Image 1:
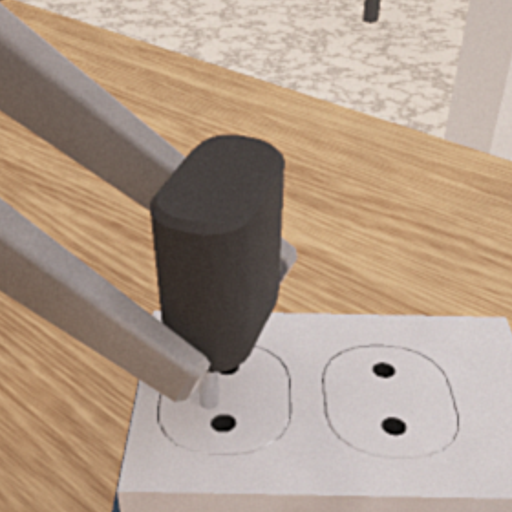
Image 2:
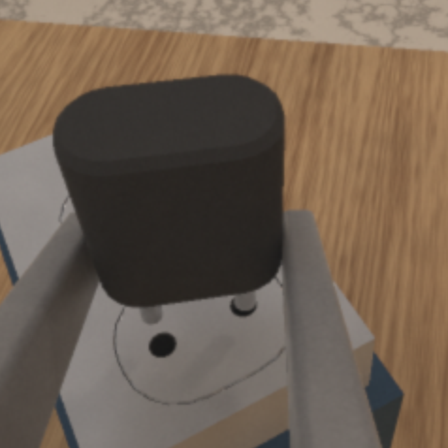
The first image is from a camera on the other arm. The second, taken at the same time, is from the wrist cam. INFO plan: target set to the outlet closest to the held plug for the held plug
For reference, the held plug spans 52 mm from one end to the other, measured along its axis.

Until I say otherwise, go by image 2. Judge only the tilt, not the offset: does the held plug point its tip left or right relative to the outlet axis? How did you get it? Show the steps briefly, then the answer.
Tip at x=199, y=309
50 mm back along its center line: x=170, y=124
If it were straight, that would be at x=146, y=133
The difference has a component of 25.7 px right
At about 7.01 px/mm, that's 25.7 / 7.01 = 3.7 mm
Its upper end leans asin(3.7 / 50) = 4° that way, so its tip points left
Answer: left

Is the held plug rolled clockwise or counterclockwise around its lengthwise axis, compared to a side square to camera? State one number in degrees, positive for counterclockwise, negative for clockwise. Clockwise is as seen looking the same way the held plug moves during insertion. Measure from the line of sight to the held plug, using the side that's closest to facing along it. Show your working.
Across its tip, its midline runs from x=142, y=318 to x=255, y=301
Square to the camera, that would run from x=142, y=319 to x=255, y=300
So it's rolled about 2° clockwise
Answer: -2

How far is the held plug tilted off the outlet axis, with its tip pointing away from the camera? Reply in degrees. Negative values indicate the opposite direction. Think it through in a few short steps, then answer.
If it were straight, the held plug would be seen about 32° from end-on
It's seen about 33° from end-on
Its upper end leans 33 - 32 = 1° away from the camera, so its tip points toward the camera
Answer: -1

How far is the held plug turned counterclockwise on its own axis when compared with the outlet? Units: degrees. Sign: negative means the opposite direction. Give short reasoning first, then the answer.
Across its tip, its midline runs from x=142, y=318 to x=255, y=301
Matched to the outlet, that would run from x=146, y=333 to x=249, y=287
So it's rolled about 18° clockwise
Answer: -18

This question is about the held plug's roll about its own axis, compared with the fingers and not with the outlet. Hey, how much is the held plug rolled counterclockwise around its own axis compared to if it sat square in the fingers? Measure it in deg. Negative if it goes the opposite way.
9
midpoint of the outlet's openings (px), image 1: x=225, y=394
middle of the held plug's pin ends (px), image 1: x=224, y=373
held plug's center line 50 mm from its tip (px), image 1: x=220, y=183
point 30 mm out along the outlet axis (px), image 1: x=223, y=289
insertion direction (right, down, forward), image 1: [-0.02, 0.77, 0.64]
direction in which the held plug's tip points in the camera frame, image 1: [-0.02, 0.72, 0.70]
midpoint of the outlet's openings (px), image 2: x=203, y=324
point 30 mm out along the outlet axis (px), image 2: x=178, y=241
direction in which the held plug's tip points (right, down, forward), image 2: [0.01, 0.62, 0.78]
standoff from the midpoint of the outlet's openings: 6.3 mm
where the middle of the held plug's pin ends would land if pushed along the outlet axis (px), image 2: x=203, y=324
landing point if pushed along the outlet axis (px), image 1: x=225, y=394
